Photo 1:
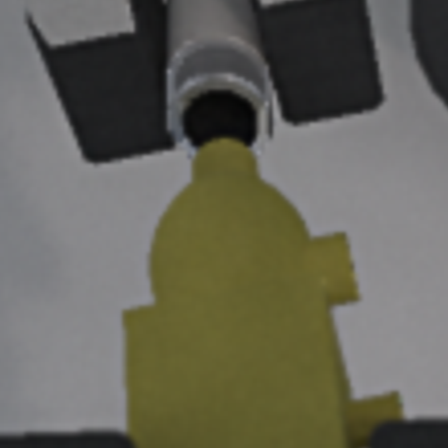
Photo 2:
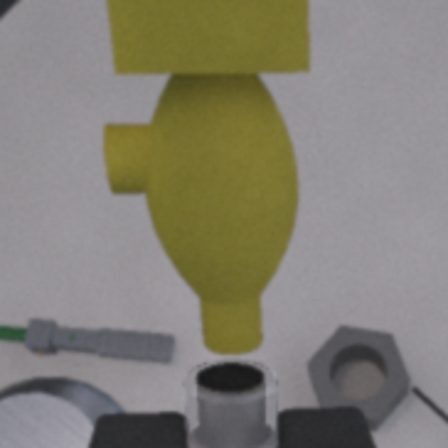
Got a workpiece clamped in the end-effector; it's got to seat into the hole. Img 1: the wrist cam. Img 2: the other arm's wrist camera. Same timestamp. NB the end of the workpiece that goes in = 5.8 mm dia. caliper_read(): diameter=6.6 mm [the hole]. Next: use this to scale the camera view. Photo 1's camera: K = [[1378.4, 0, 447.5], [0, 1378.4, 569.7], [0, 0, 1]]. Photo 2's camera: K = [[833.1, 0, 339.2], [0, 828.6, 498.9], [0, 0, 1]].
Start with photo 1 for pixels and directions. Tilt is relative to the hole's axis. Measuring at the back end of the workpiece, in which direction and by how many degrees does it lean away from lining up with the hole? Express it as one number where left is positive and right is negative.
-2°
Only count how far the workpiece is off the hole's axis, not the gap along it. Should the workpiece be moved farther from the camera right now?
No
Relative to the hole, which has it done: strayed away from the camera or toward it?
away
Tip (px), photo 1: (225, 167)
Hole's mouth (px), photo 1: (220, 124)
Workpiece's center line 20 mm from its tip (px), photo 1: (238, 312)
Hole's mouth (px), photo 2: (230, 377)
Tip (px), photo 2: (233, 343)
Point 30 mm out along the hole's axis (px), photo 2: (215, 21)
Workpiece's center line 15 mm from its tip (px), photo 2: (222, 184)
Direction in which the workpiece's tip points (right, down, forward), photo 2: [-0.01, 0.83, 0.56]
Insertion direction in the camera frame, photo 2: [-0.04, 0.82, 0.57]
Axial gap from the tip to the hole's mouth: 2.3 mm
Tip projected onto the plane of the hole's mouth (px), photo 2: (234, 364)
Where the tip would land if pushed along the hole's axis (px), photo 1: (224, 152)
